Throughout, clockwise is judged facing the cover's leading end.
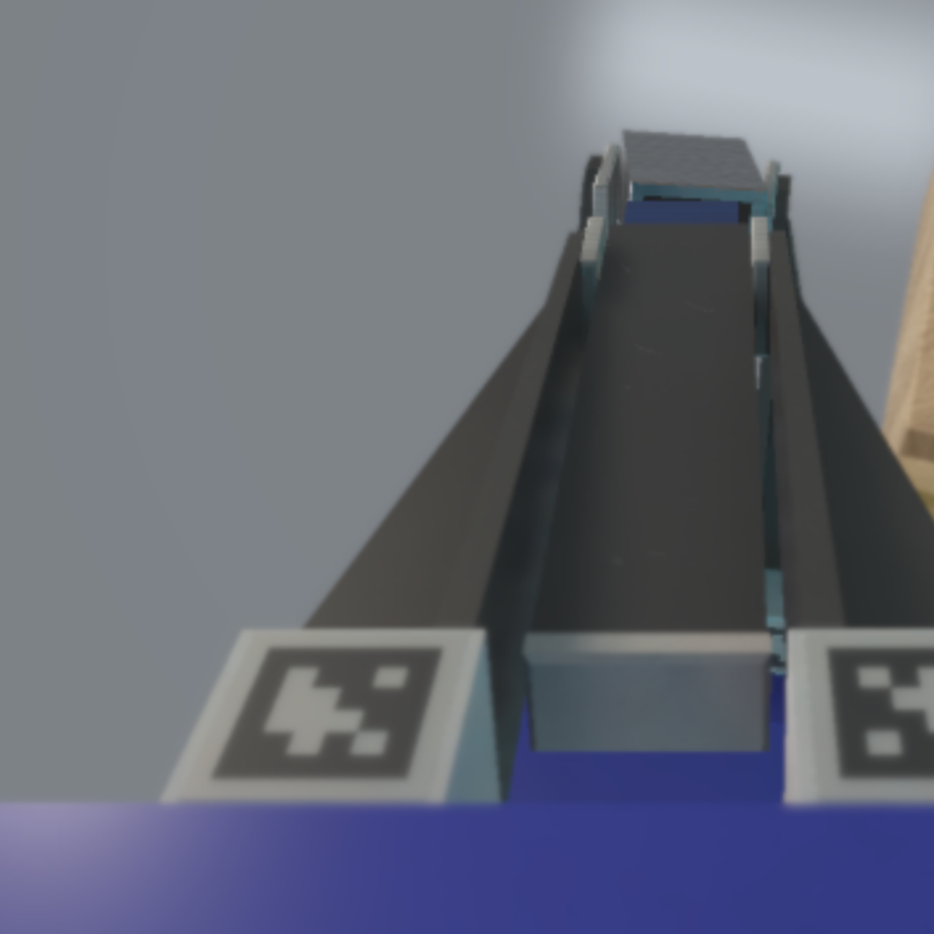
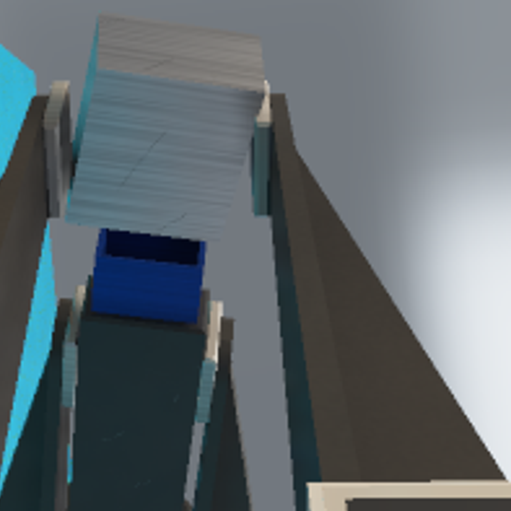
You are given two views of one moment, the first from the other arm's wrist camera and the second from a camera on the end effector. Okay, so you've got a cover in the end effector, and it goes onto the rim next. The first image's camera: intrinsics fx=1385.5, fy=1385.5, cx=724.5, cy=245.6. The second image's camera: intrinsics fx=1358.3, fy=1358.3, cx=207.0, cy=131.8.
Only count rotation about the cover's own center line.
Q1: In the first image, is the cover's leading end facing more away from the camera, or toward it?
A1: toward
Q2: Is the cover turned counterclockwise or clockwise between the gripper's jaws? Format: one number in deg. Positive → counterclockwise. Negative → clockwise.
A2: -2
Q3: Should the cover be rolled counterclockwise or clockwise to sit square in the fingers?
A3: counterclockwise
